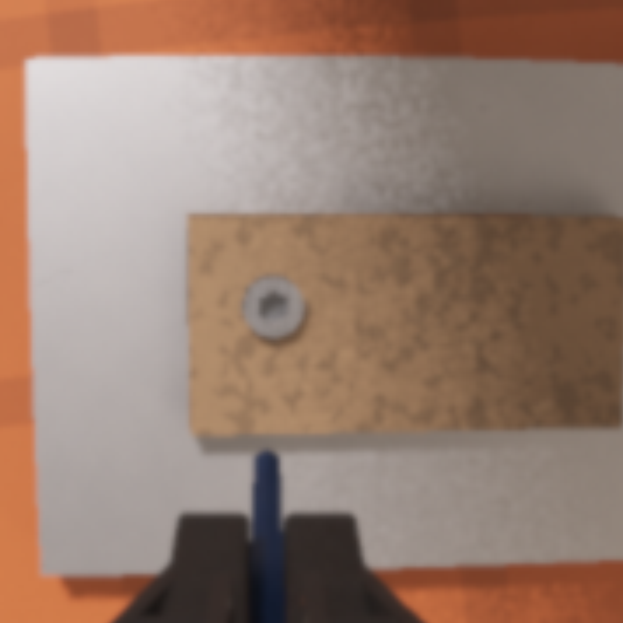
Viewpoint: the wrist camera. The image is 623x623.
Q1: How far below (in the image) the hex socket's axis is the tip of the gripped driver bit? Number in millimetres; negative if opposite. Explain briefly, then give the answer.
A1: Tip at [267, 463], hex socket at [273, 307]
Gap along the axis ≈ 35.0 mm
Pushed straight in, it lands at [248, 406]
Its miss has a component of 98.3 px toward the bottom of the picture
Scale that way ≈ 7.17 px/mm
Offset = 98.3 / 7.17 = 13.7 mm
Answer: +13.7

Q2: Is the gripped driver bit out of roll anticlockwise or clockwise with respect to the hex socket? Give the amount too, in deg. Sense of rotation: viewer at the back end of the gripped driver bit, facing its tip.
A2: Unclear from this view: probably between 8 degrees clockwise and 24 degrees anticlockwise. I'd look again from closer, or from another side.

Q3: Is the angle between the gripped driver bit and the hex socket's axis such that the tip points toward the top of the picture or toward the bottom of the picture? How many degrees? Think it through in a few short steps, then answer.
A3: Tip at [267, 463]
30 mm back along its center line: [267, 558]
If it were straight, that would be at [291, 536]
The difference has a component of 22.3 px toward the bottom of the picture
At about 10.18 px/mm, that's 22.3 / 10.18 = 2.2 mm
Its back end leans asin(2.2 / 30) = 4° that way, so its tip points toward the top of the picture
Answer: Up, 4 degrees

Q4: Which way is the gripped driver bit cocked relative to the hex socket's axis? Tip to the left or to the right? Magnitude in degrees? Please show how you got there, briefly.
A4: Tip at [267, 463]
30 mm back along its center line: [267, 558]
If it were straight, that would be at [291, 536]
The difference has a component of 23.8 px to the left
At about 10.6 px/mm, that's 23.8 / 10.6 = 2.2 mm
Its back end leans asin(2.2 / 30) = 4° that way, so its tip points to the right
Answer: Right, 4 degrees
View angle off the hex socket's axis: 8 degrees
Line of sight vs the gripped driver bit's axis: 17 degrees
